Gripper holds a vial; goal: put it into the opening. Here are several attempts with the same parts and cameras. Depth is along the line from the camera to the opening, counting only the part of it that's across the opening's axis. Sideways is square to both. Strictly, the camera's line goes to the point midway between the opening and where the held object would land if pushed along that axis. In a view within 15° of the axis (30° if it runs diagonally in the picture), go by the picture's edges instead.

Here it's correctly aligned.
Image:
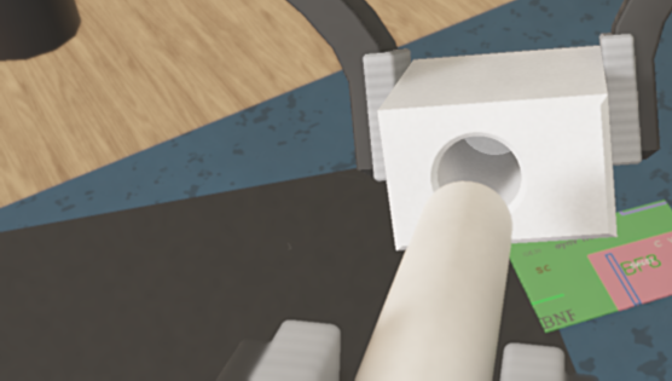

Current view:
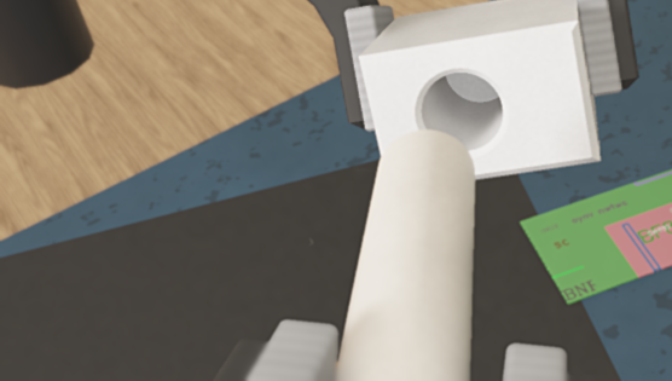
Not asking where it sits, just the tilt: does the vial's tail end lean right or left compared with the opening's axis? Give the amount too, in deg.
right, 8.5°
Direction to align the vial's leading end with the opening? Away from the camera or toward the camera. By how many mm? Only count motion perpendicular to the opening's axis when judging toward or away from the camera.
toward, 0.7 mm
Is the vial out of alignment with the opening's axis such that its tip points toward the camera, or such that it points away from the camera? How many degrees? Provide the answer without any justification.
toward, 8.7°
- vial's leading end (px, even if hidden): x=427, y=167
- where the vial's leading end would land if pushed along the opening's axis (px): x=450, y=114
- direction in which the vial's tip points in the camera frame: [-0.03, -0.45, 0.89]
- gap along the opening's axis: 25.9 mm

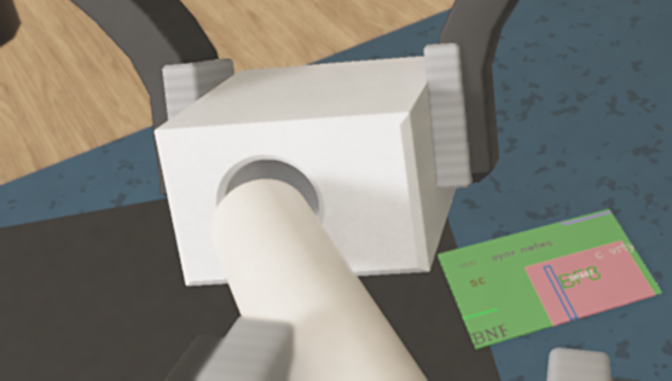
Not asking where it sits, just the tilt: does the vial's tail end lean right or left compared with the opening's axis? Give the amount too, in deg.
right, 29.8°
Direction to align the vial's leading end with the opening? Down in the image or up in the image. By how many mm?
up, 0.1 mm
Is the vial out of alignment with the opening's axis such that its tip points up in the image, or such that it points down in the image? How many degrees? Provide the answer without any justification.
up, 1.8°
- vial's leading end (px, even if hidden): x=259, y=222
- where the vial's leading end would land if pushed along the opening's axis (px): x=272, y=206
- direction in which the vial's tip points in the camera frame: [-0.45, -0.27, 0.85]
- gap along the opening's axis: 5.4 mm

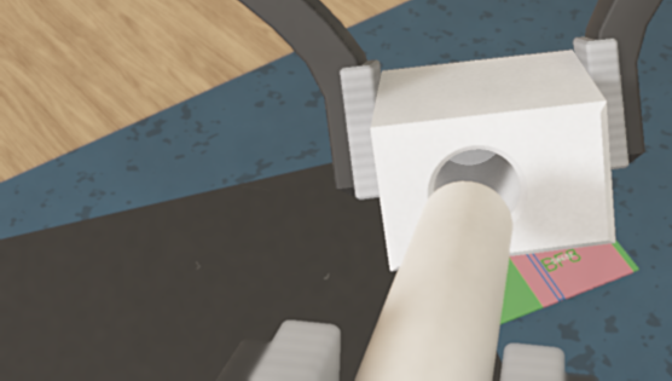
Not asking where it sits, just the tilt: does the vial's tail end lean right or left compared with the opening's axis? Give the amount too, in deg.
left, 8.3°
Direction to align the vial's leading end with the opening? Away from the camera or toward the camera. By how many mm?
away, 1.1 mm
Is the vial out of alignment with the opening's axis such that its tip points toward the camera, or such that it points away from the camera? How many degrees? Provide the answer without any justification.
away, 1.1°
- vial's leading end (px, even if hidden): x=467, y=222
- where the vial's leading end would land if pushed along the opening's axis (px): x=463, y=187
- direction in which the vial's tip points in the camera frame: [0.05, -0.27, 0.96]
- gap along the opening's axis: 13.3 mm
